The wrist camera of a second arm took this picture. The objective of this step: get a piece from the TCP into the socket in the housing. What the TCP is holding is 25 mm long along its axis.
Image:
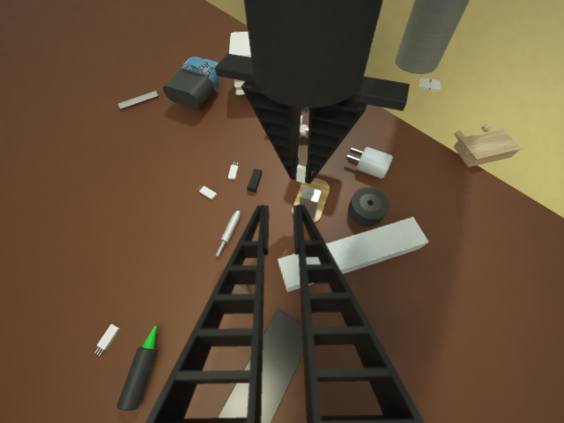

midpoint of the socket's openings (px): (310, 194)
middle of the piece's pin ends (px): (300, 185)
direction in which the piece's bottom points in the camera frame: [0.02, 0.55, 0.84]
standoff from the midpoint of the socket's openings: 7.8 mm
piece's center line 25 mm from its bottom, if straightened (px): (301, 169)
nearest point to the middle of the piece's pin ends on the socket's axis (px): (310, 189)
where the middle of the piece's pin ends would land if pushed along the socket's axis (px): (300, 189)
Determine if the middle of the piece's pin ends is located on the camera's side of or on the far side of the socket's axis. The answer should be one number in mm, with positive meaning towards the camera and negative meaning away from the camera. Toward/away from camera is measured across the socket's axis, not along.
-4.7
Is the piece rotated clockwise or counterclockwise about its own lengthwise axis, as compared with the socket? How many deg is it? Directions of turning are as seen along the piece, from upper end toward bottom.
Unclear from this view: somewhere between 20° clockwise and 25° counterclockwise. A closer look or another angle would help.
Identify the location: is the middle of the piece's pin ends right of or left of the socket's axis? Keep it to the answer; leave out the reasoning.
left
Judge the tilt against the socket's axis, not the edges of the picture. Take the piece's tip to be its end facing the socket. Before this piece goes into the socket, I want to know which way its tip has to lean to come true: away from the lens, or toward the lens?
Away from the lens
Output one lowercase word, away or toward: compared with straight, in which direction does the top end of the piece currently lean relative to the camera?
away
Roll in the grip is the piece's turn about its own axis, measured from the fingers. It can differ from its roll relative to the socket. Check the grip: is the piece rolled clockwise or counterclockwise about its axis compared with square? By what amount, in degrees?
Hard to tell from this view: somewhere between 11° clockwise and 34° counterclockwise. I'd look again from closer, or from another side.
